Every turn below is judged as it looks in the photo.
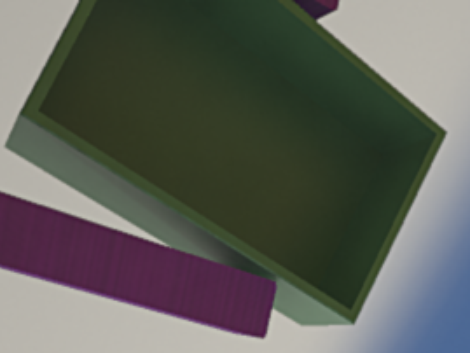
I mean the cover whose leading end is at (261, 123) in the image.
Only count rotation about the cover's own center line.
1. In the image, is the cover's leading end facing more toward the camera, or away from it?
Toward
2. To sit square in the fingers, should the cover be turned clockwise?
No
